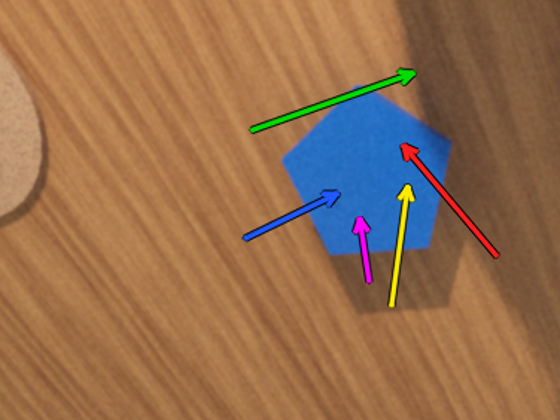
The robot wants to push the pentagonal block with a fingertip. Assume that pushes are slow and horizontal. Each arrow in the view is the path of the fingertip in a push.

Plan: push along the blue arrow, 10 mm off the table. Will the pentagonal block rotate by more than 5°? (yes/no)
no
